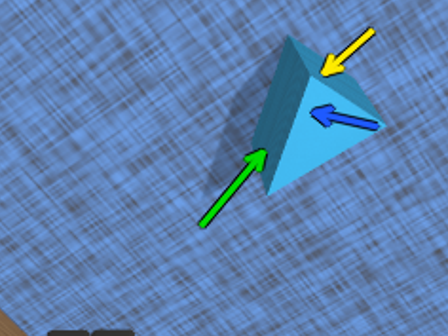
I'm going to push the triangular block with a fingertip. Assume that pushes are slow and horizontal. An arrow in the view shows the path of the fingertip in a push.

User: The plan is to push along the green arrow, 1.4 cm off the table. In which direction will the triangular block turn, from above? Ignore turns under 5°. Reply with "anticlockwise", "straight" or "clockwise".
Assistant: straight
